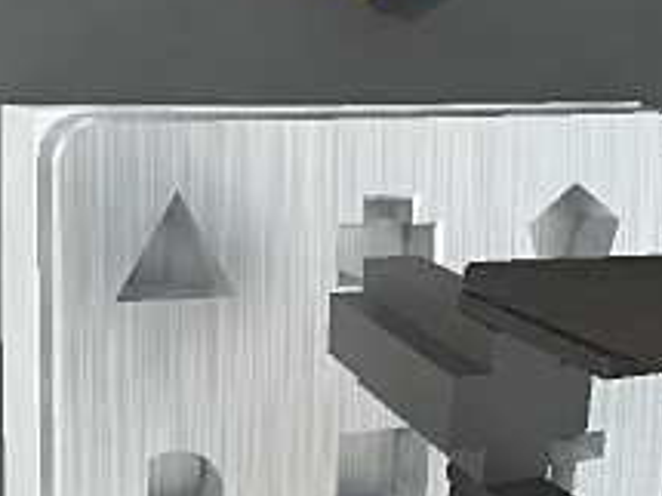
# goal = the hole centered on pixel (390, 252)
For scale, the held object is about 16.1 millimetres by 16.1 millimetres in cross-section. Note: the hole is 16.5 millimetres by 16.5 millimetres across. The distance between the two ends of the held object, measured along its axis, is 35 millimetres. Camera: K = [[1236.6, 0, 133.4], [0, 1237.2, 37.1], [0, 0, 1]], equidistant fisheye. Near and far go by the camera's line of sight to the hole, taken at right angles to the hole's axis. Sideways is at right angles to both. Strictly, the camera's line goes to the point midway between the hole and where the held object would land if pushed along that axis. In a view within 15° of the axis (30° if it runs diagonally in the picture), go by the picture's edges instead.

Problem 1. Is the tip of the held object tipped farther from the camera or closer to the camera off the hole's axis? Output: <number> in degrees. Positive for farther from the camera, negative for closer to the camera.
0
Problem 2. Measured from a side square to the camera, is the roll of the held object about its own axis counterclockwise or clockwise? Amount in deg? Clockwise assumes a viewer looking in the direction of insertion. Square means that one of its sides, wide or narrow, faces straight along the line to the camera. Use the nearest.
34° counterclockwise
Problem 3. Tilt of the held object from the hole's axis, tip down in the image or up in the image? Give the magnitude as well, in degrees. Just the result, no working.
4° up
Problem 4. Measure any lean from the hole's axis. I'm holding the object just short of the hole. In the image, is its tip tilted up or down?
Up
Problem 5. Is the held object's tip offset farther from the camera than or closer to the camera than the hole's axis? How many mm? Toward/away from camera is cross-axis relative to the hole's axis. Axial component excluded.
13.1 mm closer
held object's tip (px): [388, 318]
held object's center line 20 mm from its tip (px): [458, 364]
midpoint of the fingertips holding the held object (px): [483, 383]
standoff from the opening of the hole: 33.0 mm
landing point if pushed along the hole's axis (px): [297, 278]
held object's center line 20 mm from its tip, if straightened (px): [463, 351]
